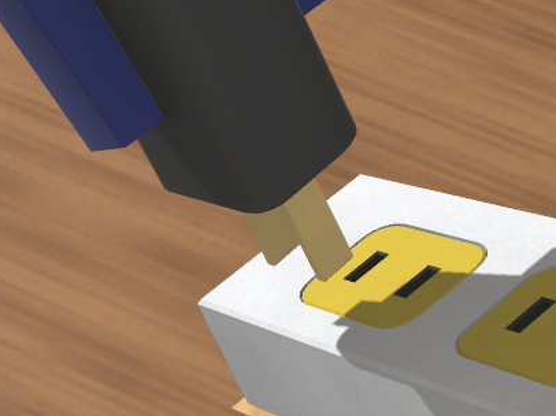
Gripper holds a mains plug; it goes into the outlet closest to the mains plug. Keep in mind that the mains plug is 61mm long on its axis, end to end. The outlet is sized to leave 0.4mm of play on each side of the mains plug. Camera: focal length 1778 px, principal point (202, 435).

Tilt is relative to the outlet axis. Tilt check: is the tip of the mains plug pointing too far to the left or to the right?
right

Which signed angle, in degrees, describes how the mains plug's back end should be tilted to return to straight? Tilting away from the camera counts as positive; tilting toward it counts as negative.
+2°

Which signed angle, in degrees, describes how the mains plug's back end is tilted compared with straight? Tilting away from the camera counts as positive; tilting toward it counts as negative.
-2°

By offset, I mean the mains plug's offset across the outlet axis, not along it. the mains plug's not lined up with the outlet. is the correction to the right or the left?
to the right

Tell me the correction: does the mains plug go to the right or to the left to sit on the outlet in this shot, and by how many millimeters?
To the right, 10 millimeters

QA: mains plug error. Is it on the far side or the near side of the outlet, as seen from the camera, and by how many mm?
Near side, 7 mm

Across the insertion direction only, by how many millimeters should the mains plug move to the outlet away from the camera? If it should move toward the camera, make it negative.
+7 mm

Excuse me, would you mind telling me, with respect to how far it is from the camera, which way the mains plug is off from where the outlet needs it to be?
Too near the camera
